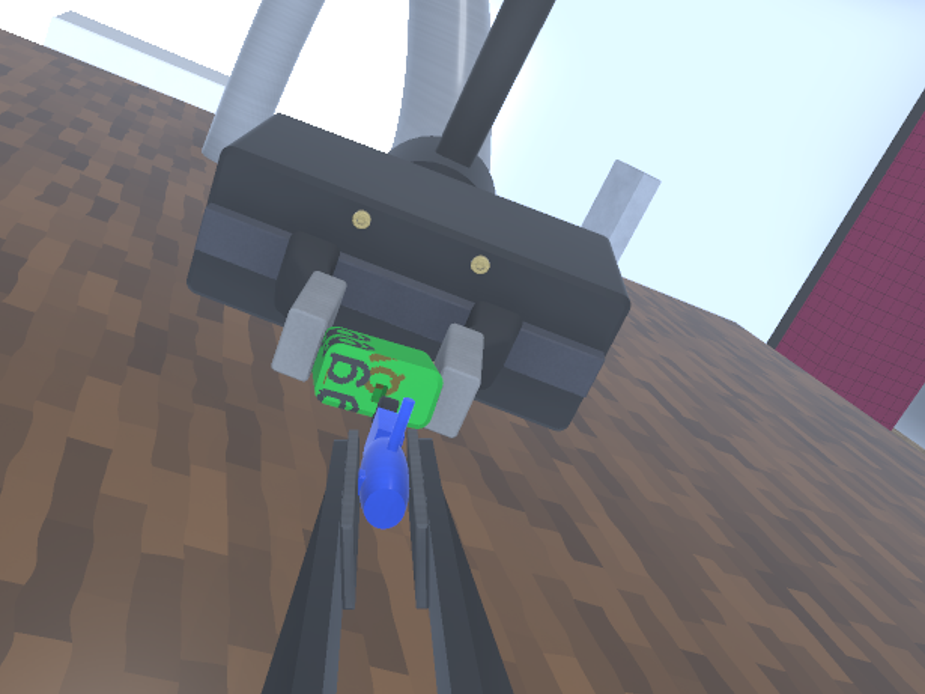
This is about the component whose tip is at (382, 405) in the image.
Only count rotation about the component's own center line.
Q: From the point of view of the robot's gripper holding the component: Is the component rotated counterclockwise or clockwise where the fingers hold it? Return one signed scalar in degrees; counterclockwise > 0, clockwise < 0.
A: -19

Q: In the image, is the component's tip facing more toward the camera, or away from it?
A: away
